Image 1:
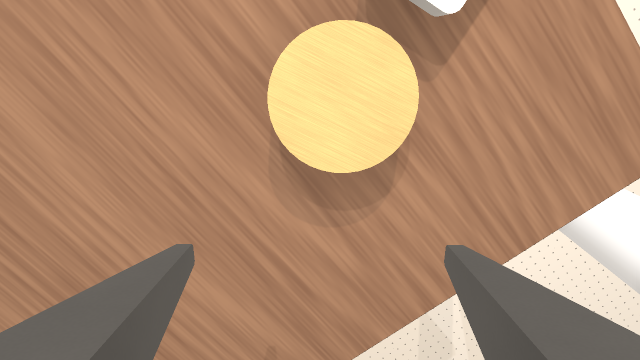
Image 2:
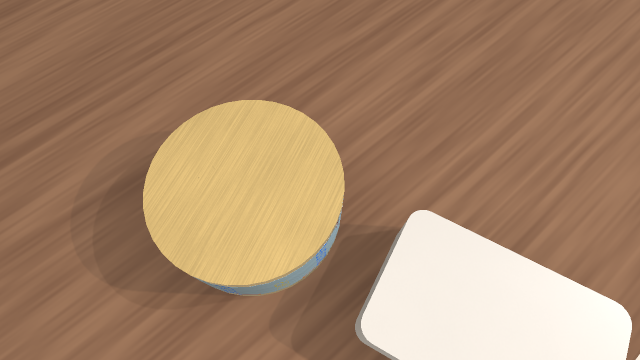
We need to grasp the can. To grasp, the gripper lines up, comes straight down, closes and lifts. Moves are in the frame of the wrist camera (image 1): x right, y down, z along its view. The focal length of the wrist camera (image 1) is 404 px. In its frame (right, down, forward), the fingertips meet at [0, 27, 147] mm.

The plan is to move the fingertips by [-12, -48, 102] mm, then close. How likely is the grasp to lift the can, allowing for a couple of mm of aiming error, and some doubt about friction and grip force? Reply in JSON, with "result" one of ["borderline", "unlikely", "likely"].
{"result": "unlikely"}

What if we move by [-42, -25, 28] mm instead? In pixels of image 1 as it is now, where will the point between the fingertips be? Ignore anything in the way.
[221, 183]

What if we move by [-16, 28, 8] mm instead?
[276, 324]
